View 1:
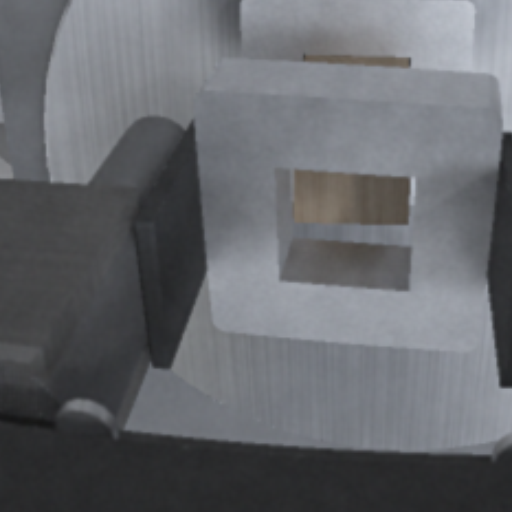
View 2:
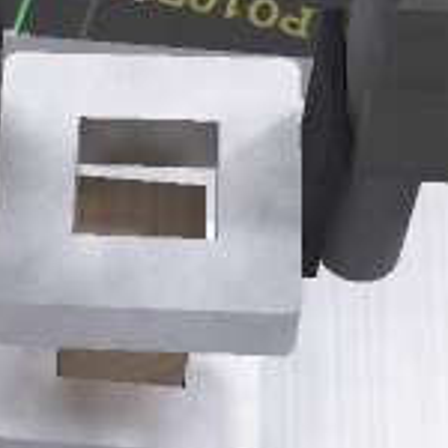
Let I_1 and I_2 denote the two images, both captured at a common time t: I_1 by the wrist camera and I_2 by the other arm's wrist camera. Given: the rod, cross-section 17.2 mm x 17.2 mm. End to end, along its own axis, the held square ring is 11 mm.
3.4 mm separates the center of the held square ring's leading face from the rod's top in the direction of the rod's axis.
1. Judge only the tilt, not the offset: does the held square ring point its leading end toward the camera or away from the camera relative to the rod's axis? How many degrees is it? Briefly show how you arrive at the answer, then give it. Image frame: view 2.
If it were straight, the held square ring would be seen about 34° from end-on
It's seen about 33° from end-on
Its back end leans 34 - 33 = 1° toward the camera, so its leading end points away from the camera
=> 1 degree away
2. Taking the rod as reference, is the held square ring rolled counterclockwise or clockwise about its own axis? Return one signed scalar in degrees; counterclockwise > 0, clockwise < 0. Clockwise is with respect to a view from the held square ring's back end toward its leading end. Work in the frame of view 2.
0
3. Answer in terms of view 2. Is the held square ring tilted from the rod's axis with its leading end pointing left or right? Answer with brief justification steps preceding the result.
Leading end at [145, 223]
10 mm back along its center line: [146, 180]
If it were straight, that would be at [153, 179]
The difference has a component of 6.9 px left
At about 7.98 px/mm, that's 6.9 / 7.98 = 0.9 mm
Its back end leans asin(0.9 / 10) = 5° that way, so its leading end points right
=> right
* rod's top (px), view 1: [352, 173]
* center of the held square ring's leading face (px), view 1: [353, 189]
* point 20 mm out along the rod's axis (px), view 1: [348, 250]
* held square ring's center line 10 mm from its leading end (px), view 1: [344, 228]
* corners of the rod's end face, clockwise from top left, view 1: [292, 118], [414, 121], [408, 225], [294, 222]
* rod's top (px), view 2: [140, 233]
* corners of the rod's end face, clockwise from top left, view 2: [78, 174], [206, 185], [204, 293], [72, 282]
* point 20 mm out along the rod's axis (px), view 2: [157, 143]
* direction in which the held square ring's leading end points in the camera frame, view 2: [0.09, 0.54, 0.84]
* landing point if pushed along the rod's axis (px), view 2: [142, 237]
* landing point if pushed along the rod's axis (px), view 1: [354, 178]
